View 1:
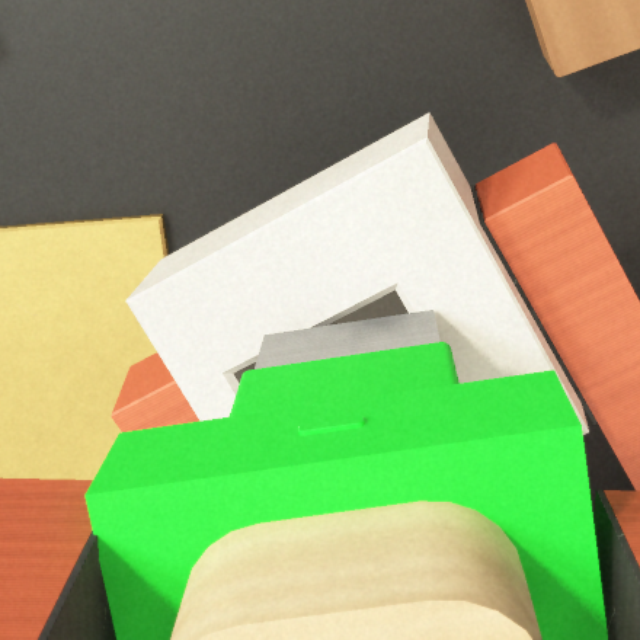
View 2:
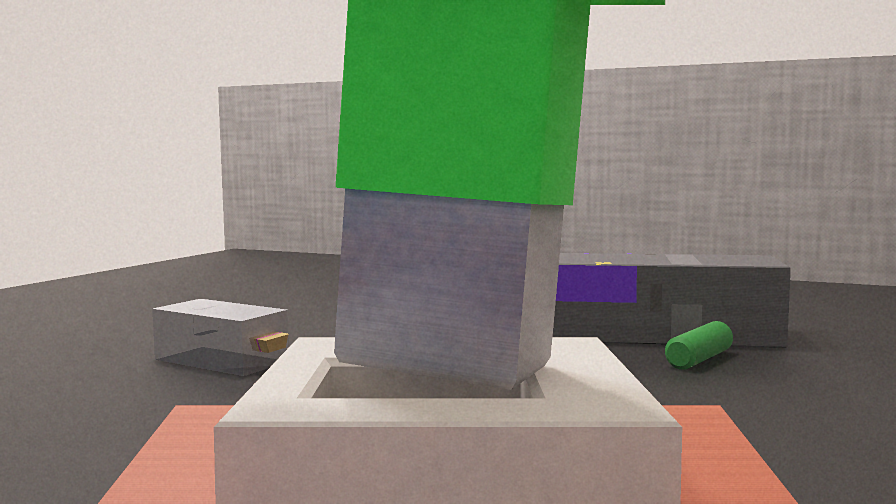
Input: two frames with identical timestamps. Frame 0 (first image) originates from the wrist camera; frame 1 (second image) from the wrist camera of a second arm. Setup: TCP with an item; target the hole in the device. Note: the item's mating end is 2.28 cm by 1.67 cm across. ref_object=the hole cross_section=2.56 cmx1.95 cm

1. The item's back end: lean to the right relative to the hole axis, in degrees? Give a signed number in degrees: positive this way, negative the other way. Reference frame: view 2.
+4
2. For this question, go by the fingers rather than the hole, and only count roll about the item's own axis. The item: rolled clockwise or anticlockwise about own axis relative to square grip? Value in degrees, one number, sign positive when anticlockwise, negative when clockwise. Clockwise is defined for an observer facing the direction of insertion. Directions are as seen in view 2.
+10
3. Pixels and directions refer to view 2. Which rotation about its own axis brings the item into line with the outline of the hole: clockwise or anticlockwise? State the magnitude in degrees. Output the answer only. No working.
anticlockwise, 20°
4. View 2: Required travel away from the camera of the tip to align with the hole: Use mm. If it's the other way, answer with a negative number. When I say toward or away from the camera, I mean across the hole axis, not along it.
-1.6
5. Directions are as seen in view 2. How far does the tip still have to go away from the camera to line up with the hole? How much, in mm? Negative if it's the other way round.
-1.6
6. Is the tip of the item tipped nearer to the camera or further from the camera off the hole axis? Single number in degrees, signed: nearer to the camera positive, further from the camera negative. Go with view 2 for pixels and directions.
0
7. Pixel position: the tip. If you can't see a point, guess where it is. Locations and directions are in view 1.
[358, 378]
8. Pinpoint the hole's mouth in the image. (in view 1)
[347, 394]
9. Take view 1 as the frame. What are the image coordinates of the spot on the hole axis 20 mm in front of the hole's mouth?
[334, 454]
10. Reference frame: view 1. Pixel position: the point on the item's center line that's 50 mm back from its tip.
[355, 540]
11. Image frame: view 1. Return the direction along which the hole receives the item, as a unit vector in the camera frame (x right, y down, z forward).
[0.10, -0.27, 0.96]
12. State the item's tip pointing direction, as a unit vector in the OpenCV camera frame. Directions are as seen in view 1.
[0.04, -0.23, 0.97]
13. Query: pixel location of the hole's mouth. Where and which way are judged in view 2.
[423, 375]
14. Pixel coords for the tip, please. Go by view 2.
[445, 364]
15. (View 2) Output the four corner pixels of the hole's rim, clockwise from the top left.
[330, 359], [520, 359], [535, 396], [306, 396]
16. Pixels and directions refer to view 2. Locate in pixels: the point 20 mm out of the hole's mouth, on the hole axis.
[423, 213]
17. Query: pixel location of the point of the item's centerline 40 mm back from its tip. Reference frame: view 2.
[471, 40]
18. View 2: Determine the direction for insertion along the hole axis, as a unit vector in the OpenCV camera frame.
[0.00, 1.00, 0.09]
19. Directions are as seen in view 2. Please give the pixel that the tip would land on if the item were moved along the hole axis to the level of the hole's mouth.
[445, 372]
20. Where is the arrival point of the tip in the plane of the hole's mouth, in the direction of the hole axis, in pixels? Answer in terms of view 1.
[358, 375]
